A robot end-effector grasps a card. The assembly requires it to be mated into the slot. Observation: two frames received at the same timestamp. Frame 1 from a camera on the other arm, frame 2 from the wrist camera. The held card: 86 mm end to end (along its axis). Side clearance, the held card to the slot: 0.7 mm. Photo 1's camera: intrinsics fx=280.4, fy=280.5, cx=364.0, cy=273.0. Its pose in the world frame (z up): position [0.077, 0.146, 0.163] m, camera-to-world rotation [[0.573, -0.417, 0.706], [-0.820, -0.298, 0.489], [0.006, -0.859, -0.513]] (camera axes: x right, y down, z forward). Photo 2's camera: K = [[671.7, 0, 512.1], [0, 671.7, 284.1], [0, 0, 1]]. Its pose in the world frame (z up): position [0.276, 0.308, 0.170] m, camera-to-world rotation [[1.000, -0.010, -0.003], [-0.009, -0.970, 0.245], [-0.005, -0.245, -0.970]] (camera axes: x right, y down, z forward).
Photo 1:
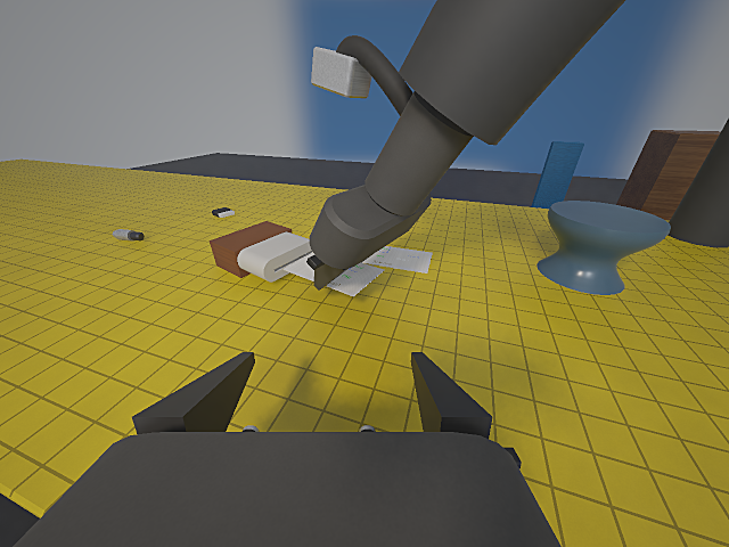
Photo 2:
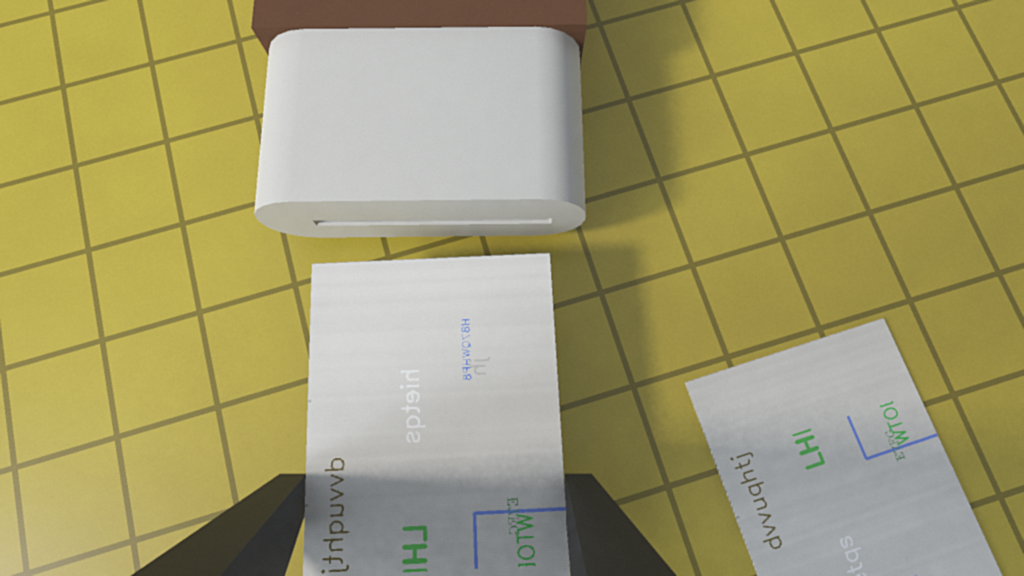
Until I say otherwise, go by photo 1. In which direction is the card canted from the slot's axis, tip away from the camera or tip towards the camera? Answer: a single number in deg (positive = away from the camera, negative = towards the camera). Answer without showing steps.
-1.5

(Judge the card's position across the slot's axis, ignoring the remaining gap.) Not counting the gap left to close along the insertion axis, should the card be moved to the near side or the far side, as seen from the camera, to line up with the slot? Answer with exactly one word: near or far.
far

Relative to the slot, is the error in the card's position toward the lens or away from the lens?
Toward the lens

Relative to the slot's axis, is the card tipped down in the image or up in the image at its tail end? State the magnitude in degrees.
Up, 1.7°

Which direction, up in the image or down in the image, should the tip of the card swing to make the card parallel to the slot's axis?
Up

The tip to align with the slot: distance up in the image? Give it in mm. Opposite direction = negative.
-4.4

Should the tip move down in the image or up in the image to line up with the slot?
Down

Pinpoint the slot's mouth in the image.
[295, 260]

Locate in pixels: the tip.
[301, 258]

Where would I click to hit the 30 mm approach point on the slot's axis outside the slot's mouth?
[315, 268]

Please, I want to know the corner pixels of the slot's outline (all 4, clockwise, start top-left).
[274, 270], [312, 250], [313, 252], [275, 272]

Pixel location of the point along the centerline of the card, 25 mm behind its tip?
[319, 265]

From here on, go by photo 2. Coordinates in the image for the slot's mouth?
[433, 222]

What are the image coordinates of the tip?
[431, 258]

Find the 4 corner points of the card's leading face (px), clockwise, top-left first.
[318, 263], [543, 253], [543, 254], [319, 264]

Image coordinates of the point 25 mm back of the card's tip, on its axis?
[433, 368]

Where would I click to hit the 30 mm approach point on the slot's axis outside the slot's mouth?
[430, 346]

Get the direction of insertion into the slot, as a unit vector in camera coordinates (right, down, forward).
[-0.01, -0.97, 0.24]

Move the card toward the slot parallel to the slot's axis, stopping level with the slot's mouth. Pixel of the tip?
[432, 214]

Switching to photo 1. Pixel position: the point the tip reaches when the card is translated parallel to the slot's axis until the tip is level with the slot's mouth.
[294, 256]

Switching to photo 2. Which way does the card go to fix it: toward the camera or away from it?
Away from the camera, 5.2 mm.

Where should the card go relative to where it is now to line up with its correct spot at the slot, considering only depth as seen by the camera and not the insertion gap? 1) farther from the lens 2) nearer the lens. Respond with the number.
1
